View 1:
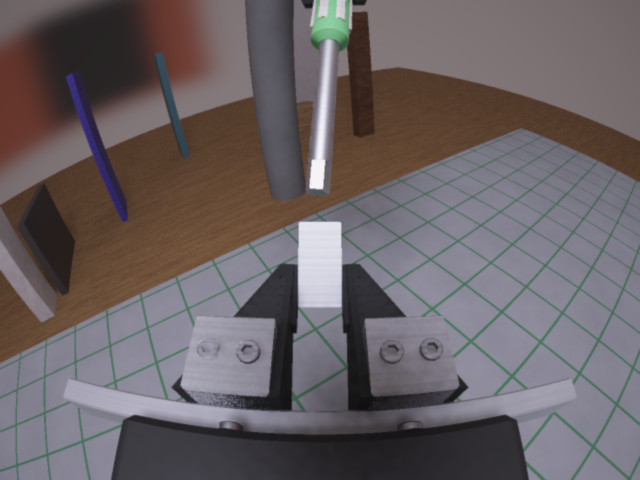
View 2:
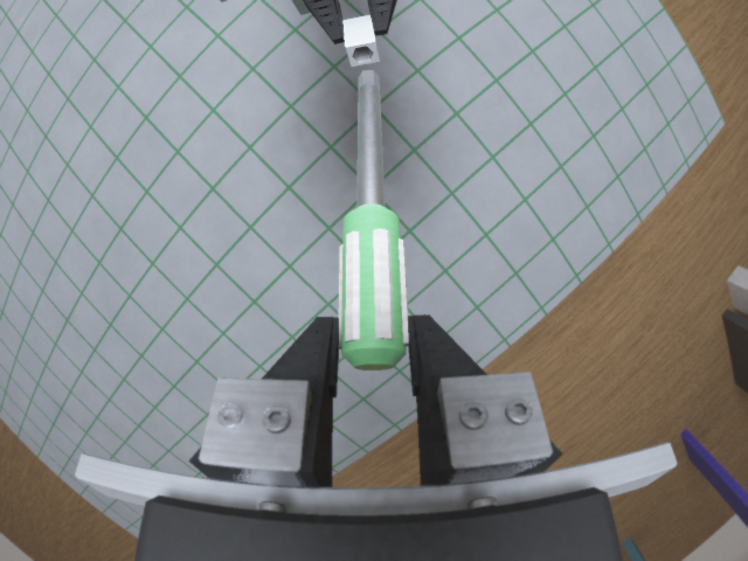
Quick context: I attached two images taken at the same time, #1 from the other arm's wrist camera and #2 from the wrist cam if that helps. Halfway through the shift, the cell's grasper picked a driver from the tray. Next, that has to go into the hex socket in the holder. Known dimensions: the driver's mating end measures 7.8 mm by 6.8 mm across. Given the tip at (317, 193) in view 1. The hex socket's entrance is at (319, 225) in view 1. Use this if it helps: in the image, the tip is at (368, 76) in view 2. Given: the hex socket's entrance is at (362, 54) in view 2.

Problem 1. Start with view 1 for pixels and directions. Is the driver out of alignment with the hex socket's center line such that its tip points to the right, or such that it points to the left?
Left
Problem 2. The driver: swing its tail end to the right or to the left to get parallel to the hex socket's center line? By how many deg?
4 degrees left
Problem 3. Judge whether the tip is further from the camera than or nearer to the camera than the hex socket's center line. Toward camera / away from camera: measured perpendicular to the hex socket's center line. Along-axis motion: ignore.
Further
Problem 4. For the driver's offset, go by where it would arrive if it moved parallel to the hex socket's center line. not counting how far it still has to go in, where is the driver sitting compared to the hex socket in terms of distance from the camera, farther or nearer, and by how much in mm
farther, 3 mm
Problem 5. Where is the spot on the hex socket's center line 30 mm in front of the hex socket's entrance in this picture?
(319, 135)
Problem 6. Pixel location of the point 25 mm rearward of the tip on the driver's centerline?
(322, 124)
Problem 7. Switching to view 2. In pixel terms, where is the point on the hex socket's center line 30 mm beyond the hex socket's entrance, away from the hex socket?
(369, 100)
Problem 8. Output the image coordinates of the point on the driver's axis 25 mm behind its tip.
(369, 119)
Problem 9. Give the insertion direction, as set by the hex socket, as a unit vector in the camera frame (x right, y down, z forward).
[-0.09, -0.91, 0.40]
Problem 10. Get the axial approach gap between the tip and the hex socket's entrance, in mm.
11
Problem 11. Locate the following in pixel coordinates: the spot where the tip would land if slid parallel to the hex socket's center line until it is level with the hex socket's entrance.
(366, 61)
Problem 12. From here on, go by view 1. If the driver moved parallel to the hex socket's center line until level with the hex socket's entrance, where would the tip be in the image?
(317, 228)
